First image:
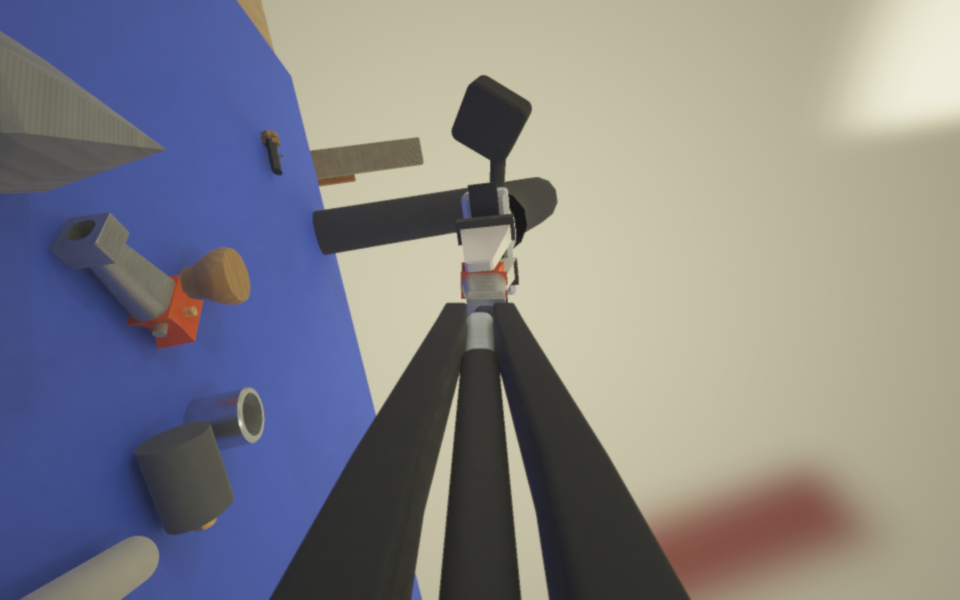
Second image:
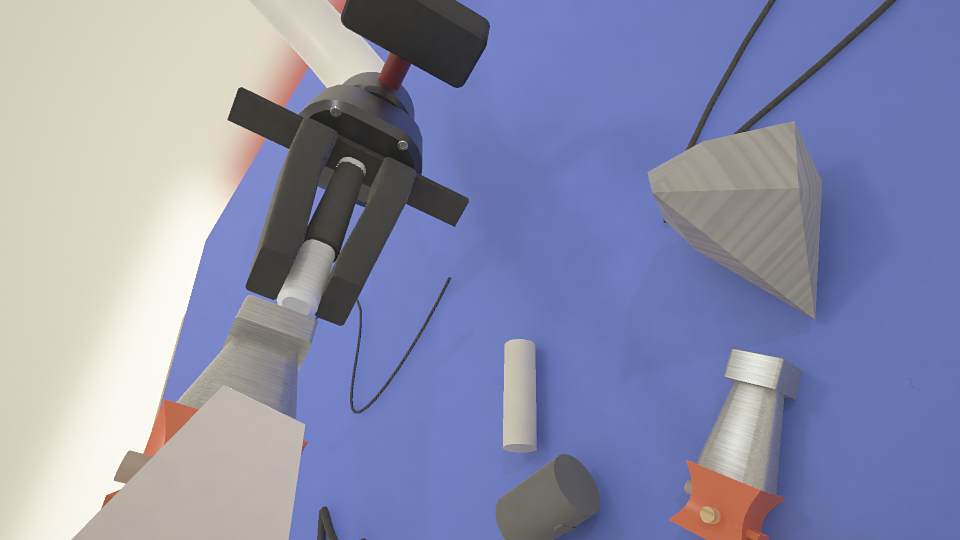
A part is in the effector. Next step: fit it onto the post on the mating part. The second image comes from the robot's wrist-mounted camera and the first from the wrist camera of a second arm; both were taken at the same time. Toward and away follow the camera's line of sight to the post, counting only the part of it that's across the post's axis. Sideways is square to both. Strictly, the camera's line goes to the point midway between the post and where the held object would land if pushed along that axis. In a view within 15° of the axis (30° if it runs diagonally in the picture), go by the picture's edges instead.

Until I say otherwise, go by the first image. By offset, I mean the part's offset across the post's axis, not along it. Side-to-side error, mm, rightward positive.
2.8 mm

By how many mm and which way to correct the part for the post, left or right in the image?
2.8 mm left

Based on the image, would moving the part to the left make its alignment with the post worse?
No

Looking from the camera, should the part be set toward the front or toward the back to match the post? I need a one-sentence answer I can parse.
It should be set toward the front.

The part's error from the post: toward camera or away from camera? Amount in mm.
Away from camera, 1.7 mm.
